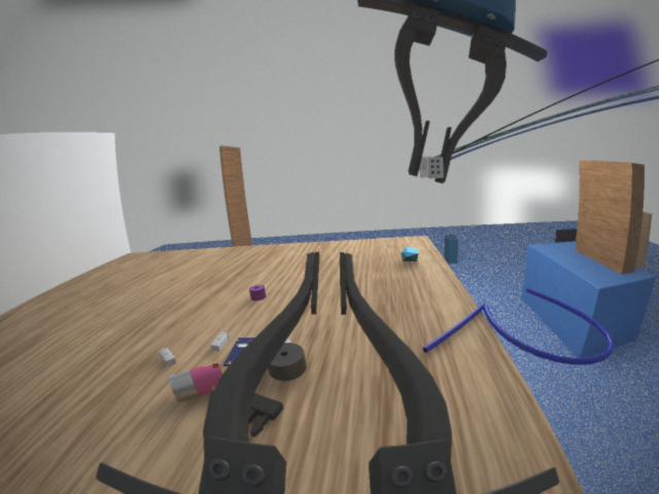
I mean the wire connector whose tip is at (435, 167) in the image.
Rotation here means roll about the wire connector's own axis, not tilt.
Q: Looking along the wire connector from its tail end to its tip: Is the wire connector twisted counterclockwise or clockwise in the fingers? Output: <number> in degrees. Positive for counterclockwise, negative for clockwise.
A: -17
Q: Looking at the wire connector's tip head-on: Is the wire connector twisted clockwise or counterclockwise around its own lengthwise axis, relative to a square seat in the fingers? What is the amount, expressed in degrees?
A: 17° counterclockwise
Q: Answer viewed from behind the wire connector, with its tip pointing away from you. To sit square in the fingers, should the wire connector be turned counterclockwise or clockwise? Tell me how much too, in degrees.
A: 17° counterclockwise
